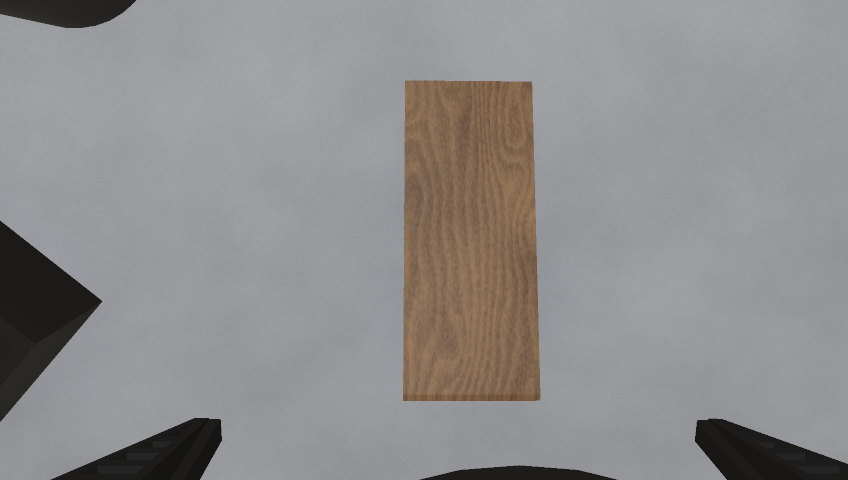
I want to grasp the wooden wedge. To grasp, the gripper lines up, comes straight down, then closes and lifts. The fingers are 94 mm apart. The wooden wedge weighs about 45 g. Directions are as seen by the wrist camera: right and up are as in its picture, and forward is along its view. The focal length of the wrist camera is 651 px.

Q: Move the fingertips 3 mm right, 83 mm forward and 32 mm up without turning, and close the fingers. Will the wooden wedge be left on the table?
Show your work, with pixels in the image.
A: Open fingertips: (311, 255) and (600, 257)
Their height above the table: 6 mm
Way in: clear.
The fingers overlap it by 19 mm from their tips.
Width at the pads: 39 mm
Once gripped, the pads press on it head-on.
Weight: about 45 g
Center of mass: (467, 270), 3 mm horizontally from the middle of where it's gripped
The pads can hold that.
Answer: No
